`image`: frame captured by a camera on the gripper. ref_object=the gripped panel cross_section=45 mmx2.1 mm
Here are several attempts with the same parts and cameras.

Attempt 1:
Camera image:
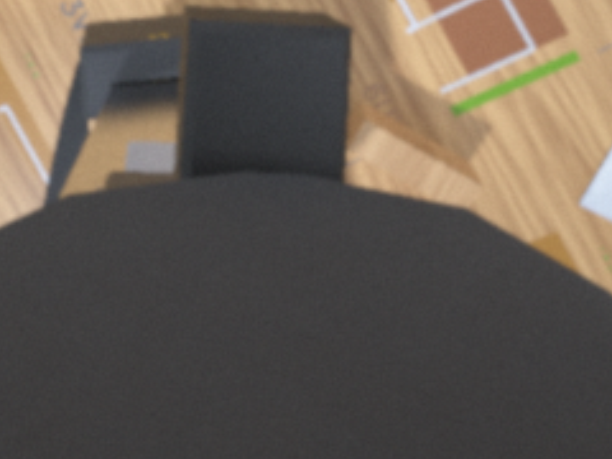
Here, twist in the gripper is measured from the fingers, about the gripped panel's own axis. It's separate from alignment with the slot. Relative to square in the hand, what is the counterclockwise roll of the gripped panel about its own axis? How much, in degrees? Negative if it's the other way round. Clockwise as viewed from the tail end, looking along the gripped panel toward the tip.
7
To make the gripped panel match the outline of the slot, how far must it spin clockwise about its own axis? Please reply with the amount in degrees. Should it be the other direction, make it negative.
1

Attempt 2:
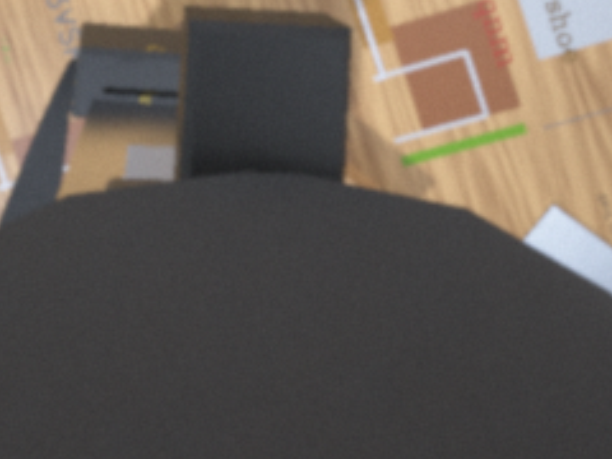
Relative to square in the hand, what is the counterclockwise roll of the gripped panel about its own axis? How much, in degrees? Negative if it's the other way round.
-2
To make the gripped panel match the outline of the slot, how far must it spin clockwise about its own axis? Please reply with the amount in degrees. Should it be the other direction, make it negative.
1

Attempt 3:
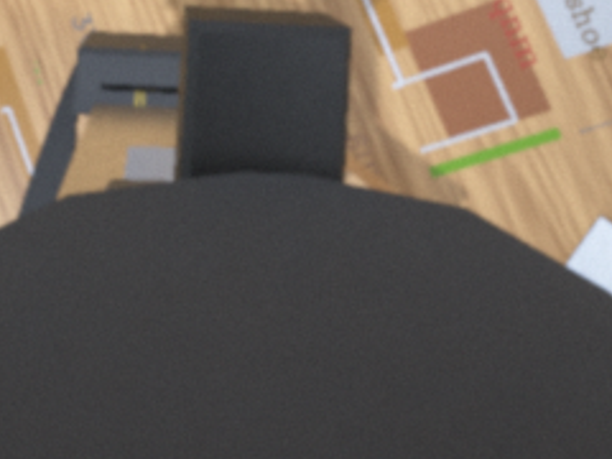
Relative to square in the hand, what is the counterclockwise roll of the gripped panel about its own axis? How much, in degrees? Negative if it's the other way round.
0
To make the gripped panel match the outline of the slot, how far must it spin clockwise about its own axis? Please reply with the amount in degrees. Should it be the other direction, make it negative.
0

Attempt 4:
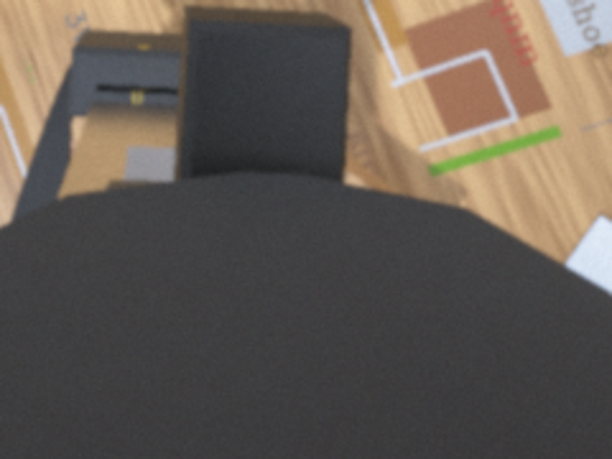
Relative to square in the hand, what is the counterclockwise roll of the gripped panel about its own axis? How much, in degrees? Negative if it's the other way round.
0
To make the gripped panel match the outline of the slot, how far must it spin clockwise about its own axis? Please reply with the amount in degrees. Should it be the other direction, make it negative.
0
